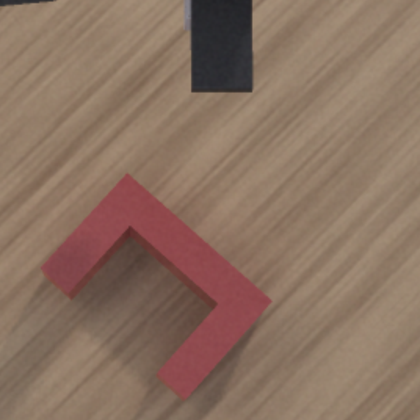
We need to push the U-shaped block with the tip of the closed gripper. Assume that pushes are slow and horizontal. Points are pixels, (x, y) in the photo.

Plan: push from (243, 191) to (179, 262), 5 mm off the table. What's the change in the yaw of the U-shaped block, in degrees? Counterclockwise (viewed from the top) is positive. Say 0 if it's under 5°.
0
